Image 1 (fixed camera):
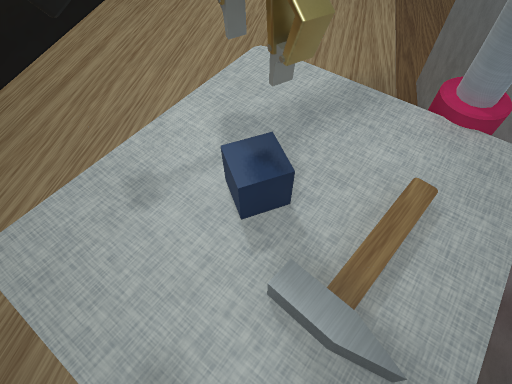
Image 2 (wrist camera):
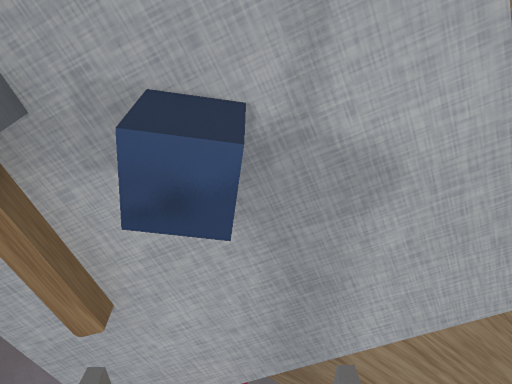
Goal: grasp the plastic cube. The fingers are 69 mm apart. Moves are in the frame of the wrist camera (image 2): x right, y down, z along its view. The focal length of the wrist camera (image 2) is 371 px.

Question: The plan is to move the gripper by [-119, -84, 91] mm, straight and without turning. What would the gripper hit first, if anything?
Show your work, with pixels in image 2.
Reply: Path of the gripper's tip: [222, 382] to [23, 147]
Height above the table: 145 mm to 23 mm
After 123 mm, a finger hits the plastic cube at [133, 204].
Answer: The plastic cube

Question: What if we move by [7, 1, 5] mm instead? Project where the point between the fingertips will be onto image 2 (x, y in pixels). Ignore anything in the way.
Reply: [244, 377]

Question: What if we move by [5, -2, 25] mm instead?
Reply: [241, 343]

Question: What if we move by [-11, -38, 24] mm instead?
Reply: [198, 249]

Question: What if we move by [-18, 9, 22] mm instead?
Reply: [180, 377]
